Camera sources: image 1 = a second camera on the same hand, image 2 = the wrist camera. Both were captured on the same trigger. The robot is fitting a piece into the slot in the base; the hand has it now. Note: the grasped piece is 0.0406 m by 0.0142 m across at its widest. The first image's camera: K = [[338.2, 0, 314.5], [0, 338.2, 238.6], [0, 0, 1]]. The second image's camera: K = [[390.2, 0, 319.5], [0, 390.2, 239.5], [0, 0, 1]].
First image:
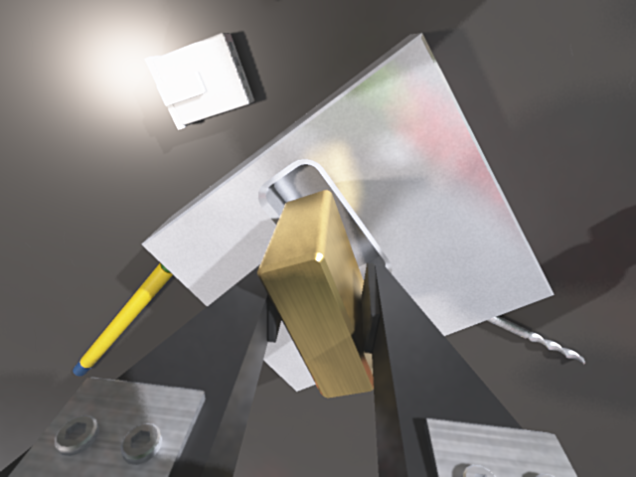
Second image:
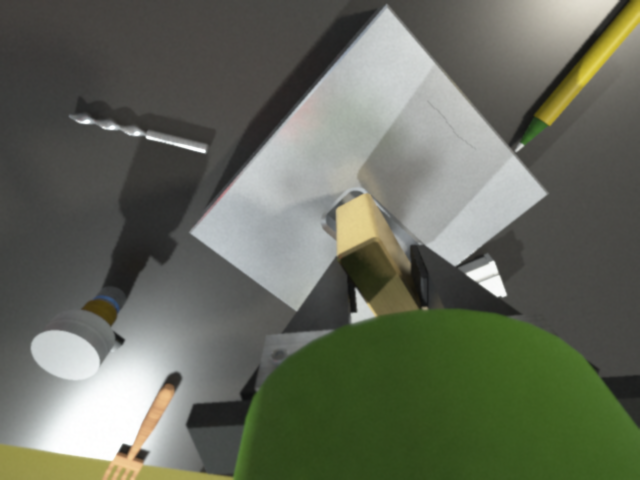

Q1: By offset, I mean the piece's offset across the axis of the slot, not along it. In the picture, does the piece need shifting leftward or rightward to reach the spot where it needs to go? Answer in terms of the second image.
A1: It needs shifting rightward.
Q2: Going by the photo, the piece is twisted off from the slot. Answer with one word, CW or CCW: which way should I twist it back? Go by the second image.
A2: CCW
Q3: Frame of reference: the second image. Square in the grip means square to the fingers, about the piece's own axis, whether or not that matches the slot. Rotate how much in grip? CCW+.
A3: -24°
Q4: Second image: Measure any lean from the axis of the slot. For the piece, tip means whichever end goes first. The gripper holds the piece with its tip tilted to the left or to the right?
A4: The tip is tilted to the right.
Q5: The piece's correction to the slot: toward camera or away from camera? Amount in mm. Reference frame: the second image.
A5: Away from camera, 3.2 mm.
